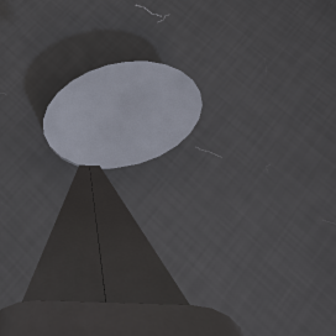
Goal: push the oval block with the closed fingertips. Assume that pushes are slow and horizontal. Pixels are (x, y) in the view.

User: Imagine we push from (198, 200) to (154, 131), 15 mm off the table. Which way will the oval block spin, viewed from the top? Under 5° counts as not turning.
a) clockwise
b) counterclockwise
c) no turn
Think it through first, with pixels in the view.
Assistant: In the view, it goes mostly up.
The center of mass is at (118, 116).
The push's line passes right of the center of mass.
Pushing up, right of the center of mass, turns it counterclockwise.
Answer: b
